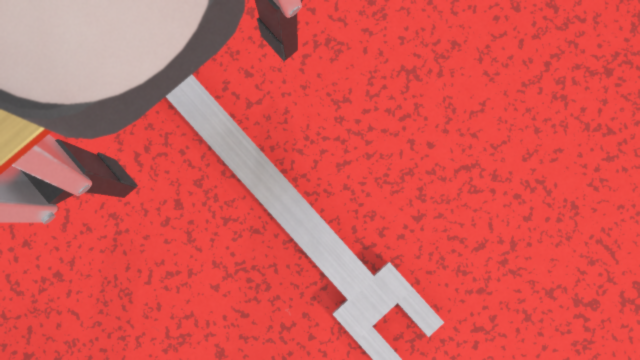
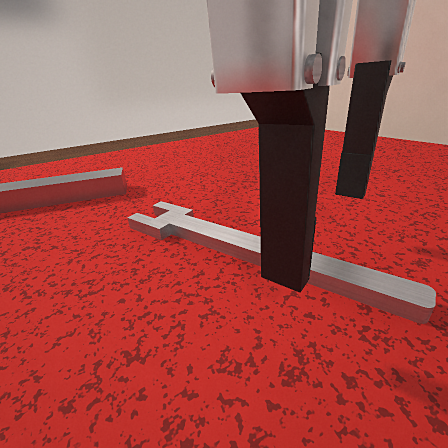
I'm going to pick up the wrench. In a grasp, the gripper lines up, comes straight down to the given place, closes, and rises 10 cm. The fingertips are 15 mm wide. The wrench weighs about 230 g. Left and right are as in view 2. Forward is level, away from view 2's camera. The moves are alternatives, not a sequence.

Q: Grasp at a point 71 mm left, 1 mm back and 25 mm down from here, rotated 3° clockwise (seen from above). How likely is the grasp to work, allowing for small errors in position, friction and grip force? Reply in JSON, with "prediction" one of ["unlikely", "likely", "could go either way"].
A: {"prediction": "unlikely"}

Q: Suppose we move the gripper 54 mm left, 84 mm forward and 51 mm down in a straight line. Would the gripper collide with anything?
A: Yes

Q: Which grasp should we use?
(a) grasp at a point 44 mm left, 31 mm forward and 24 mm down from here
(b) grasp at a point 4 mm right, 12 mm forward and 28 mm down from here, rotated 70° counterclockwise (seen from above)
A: (a)

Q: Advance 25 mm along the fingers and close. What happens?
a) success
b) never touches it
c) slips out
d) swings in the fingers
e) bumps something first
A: a

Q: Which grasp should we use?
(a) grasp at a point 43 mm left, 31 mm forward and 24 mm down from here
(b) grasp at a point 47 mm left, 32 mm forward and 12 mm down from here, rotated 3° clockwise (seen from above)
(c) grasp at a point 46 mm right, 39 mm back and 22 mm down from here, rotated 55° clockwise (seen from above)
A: (a)

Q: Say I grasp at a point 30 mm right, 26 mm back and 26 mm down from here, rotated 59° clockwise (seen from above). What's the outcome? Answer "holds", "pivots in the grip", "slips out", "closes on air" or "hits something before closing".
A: slips out

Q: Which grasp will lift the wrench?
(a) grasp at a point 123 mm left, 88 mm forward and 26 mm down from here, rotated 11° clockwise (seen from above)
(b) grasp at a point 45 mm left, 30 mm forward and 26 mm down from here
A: (b)
